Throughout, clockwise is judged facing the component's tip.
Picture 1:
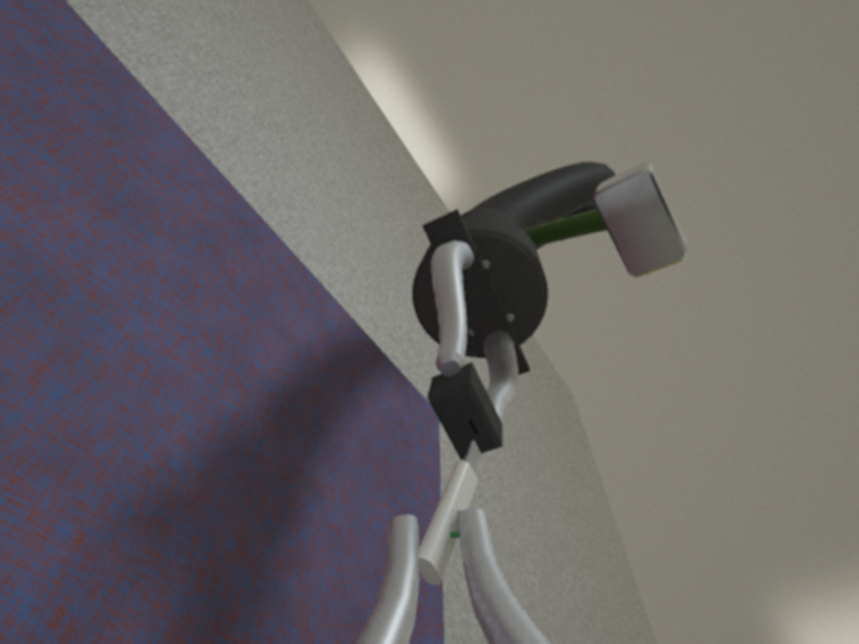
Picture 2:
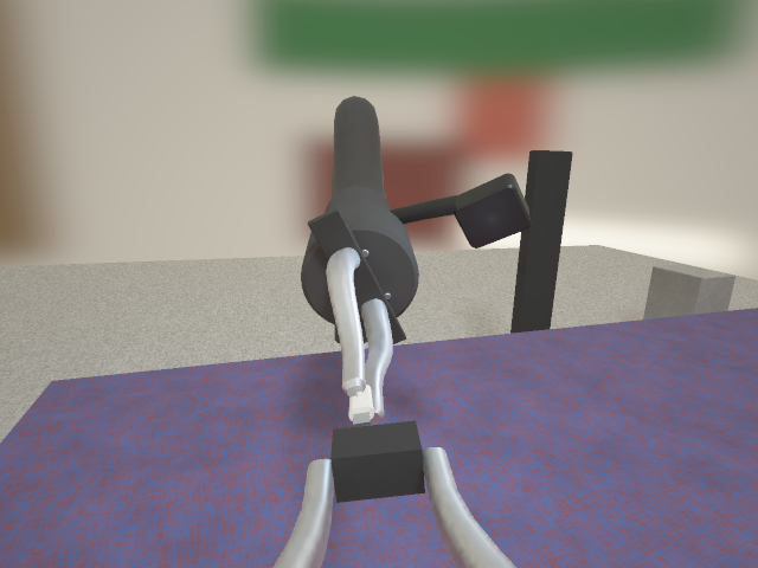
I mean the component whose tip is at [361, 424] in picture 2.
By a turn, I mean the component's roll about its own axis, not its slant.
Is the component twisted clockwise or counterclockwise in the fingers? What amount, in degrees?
21° clockwise

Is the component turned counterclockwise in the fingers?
No
